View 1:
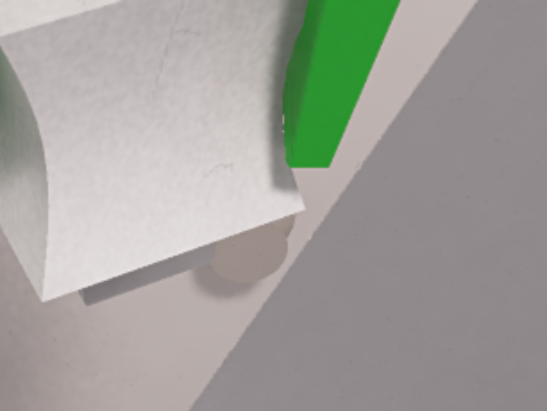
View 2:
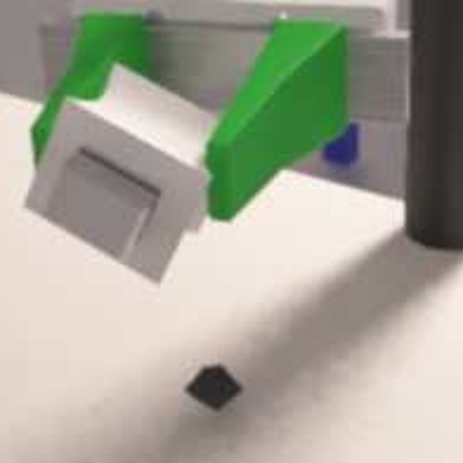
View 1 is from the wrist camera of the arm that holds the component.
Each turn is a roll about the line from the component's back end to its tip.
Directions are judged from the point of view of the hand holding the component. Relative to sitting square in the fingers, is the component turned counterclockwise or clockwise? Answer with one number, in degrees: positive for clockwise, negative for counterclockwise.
-25

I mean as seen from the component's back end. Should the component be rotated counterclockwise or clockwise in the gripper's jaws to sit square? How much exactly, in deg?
25° clockwise

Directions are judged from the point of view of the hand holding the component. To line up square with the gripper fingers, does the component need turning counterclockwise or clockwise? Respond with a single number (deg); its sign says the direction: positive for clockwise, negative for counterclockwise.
25

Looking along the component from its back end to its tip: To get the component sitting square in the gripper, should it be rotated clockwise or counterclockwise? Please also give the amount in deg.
25° clockwise
